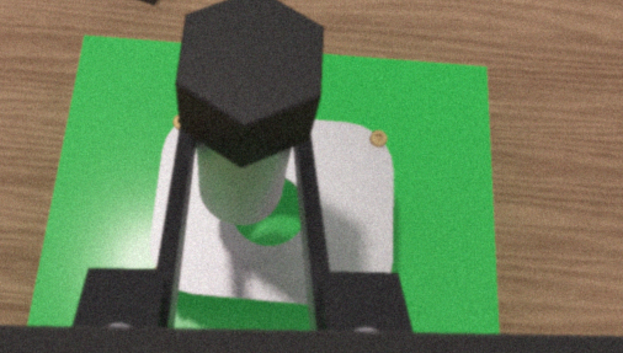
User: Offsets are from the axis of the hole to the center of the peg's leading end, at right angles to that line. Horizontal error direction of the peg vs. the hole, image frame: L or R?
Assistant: L

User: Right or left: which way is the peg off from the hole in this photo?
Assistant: It's off to the left.

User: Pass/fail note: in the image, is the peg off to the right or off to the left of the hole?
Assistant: Off to the left

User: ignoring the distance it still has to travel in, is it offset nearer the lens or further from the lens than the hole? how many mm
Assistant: nearer the lens, 1.8 mm

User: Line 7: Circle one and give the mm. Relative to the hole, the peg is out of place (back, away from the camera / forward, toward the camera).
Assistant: Forward, toward the camera, 1.8 mm

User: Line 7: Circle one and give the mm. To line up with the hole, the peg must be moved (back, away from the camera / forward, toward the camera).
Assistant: Back, away from the camera, 1.8 mm

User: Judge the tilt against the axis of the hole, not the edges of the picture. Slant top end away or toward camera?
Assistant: toward

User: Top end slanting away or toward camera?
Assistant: away

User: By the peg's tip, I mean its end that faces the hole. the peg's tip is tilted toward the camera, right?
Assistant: yes
